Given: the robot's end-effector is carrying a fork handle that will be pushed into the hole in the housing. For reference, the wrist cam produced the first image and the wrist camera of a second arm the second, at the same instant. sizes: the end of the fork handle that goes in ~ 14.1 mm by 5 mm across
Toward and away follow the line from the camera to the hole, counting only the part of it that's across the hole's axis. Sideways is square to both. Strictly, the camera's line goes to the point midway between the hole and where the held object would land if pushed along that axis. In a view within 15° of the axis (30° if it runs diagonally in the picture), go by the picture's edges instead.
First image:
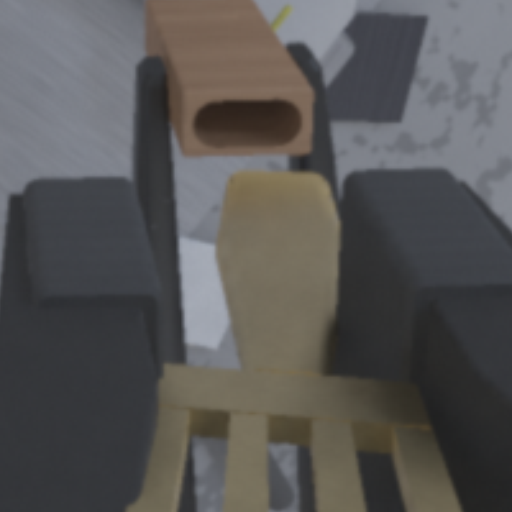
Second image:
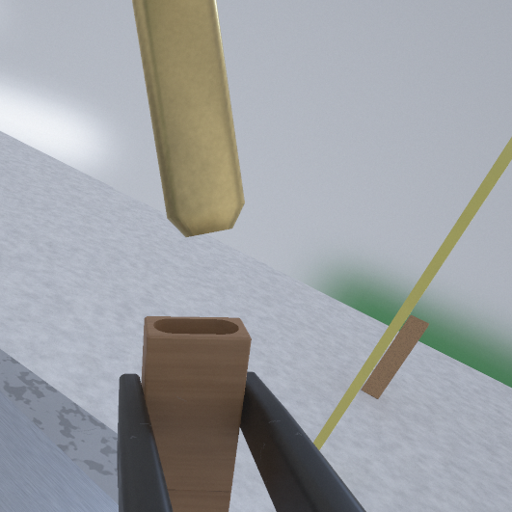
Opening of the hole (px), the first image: (247, 123)
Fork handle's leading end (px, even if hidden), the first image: (277, 185)
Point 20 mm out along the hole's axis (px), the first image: (274, 177)
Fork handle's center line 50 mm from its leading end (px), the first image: (280, 260)
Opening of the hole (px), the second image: (195, 326)
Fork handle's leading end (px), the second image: (209, 233)
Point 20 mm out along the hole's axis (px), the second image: (204, 226)
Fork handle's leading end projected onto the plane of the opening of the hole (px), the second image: (200, 329)
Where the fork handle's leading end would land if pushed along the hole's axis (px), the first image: (251, 133)

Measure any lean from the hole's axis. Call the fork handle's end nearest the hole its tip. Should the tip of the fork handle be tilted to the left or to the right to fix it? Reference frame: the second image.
The tip should be tilted to the left.

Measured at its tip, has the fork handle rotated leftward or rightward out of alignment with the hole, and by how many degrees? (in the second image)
Rightward, 13.7°

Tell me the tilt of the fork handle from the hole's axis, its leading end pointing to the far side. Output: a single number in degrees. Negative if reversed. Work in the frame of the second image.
-13.5

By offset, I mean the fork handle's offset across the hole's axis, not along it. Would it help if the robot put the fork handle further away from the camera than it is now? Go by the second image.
Yes

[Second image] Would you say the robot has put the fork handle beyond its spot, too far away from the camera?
No

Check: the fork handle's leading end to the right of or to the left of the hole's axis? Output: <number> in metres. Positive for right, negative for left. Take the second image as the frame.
0.001

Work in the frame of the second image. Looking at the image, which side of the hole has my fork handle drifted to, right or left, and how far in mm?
Right, 1 mm

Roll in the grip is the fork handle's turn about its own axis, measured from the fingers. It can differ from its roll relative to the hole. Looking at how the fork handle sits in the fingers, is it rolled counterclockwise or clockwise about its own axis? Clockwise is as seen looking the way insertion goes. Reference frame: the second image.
Clockwise

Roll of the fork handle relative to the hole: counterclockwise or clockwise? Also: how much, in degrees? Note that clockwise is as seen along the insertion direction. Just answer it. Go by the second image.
Clockwise, 1.0°

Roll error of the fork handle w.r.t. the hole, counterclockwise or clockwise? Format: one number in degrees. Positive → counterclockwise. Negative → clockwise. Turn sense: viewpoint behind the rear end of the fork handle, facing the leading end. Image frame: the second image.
-1.0
